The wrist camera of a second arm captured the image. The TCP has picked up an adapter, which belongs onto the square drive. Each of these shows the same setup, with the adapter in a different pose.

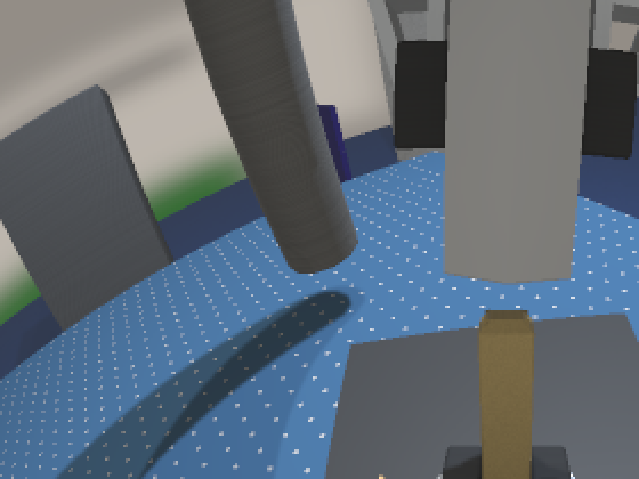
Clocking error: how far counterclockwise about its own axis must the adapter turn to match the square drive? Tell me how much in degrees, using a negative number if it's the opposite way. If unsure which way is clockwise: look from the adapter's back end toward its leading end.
0
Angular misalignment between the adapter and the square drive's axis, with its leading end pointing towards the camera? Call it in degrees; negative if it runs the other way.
-1
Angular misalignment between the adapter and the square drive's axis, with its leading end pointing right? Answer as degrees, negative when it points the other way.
-2
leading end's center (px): (507, 268)

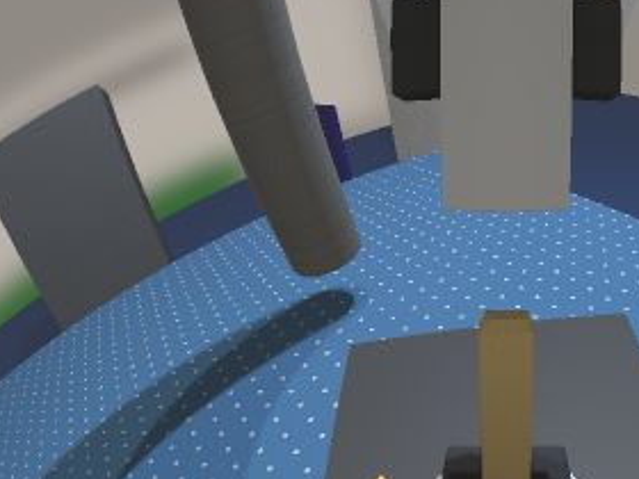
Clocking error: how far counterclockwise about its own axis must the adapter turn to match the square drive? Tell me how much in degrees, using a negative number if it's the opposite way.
0
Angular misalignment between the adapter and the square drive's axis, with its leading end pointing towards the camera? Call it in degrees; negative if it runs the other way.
0
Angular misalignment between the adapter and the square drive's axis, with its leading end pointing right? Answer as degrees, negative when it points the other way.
0
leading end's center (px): (506, 206)
